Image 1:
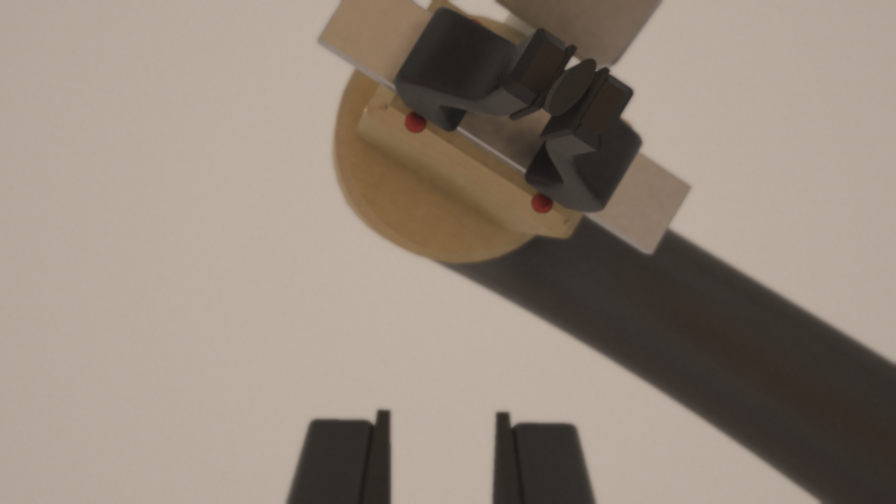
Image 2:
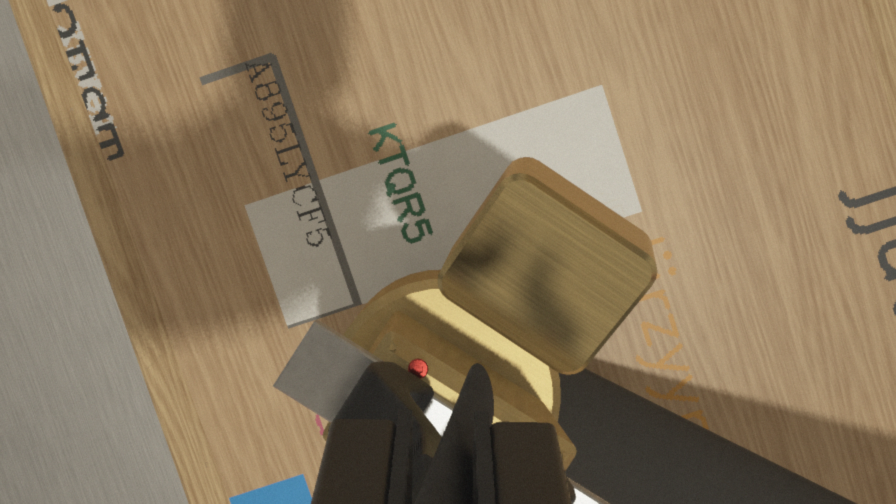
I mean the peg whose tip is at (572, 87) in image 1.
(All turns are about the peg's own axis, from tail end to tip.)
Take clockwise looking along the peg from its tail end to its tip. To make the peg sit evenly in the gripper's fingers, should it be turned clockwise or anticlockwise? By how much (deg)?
4 deg clockwise

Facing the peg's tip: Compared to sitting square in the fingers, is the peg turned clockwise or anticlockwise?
clockwise
